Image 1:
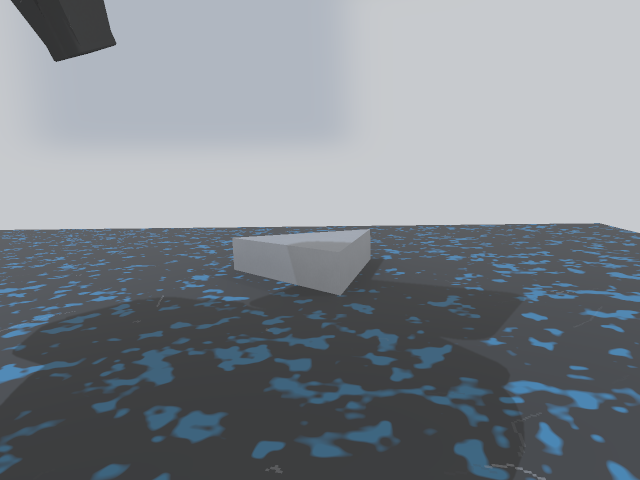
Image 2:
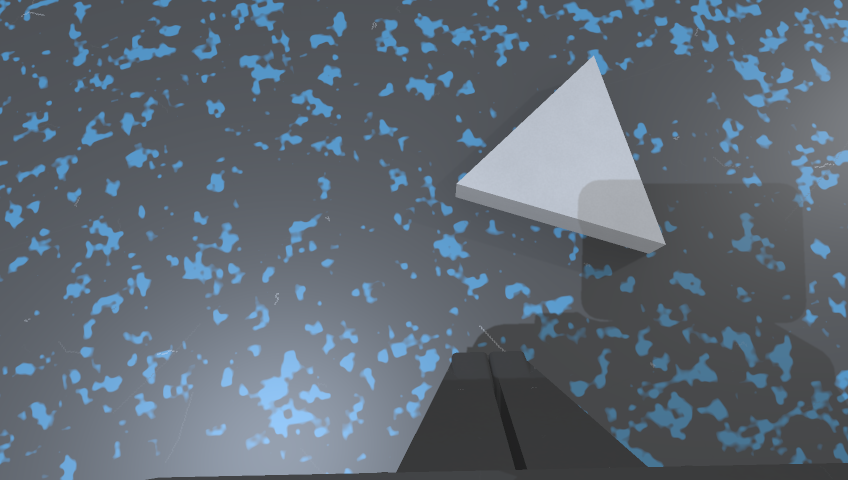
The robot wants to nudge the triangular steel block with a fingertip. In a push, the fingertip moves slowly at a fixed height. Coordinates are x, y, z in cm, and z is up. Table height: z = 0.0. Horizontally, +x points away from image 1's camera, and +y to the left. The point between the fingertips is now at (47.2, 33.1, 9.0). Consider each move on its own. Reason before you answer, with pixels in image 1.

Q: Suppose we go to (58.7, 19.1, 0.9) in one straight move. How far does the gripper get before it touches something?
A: Path of the gripper's tip: (86, 53) to (418, 233)
Height above the table: 9.0 cm to 0.9 cm
Nothing is in the way.
Answer: All the way

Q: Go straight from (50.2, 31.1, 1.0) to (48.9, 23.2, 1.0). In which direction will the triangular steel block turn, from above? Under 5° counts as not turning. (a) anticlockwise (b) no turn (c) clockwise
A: Center of mass: (313, 255)
Path: (189, 264) to (373, 263)
Looking along the push, its line passes 2.8 cm right of the center of mass.
Pushing on the right turns it counterclockwise.
Answer: a

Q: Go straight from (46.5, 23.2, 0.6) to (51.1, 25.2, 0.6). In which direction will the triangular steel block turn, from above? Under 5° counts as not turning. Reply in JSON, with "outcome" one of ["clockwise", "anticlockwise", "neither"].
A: Center of mass: (313, 255)
Path: (381, 284) to (322, 262)
The line of the push goes through the center of mass.
The fingertip meets that side 50° from head-on, so it slides along it, and the force ends up left of the center of mass.
That turns it clockwise.
Answer: {"outcome": "clockwise"}

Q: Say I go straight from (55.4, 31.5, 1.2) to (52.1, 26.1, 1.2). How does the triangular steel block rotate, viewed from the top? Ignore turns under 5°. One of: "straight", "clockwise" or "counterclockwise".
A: Center of mass: (313, 255)
Path: (210, 242) to (303, 248)
Looking along the push, its line passes 0.3 cm right of the center of mass.
The fingertip meets that side 46° from head-on, so it slides along it, and the force ends up right of the center of mass.
That turns it counterclockwise.
Answer: counterclockwise

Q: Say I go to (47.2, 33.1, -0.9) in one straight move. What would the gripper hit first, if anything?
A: Path of the gripper's tip: (86, 53) to (115, 330)
Height above the table: 9.0 cm to -0.9 cm
After 8.7 cm, a finger hits the table at (93, 311).
Answer: The table

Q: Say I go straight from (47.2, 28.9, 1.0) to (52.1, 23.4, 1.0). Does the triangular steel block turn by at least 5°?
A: Center of mass: (313, 255)
Path: (223, 277) to (361, 250)
Looking along the push, its line passes 1.6 cm right of the center of mass.
Pushing on the right turns it counterclockwise.
Answer: Yes

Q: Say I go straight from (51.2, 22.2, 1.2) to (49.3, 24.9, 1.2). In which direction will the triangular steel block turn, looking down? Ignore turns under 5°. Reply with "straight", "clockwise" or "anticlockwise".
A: Center of mass: (313, 255)
Path: (387, 247) to (331, 257)
Looking along the push, its line passes 2.7 cm left of the center of mass.
Pushing on the left turns it clockwise.
Answer: clockwise

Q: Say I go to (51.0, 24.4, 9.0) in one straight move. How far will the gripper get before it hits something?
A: Path of the gripper's tip: (86, 53) to (334, 72)
Height above the table: 9.0 cm to 9.0 cm
Nothing is in the way.
Answer: All the way
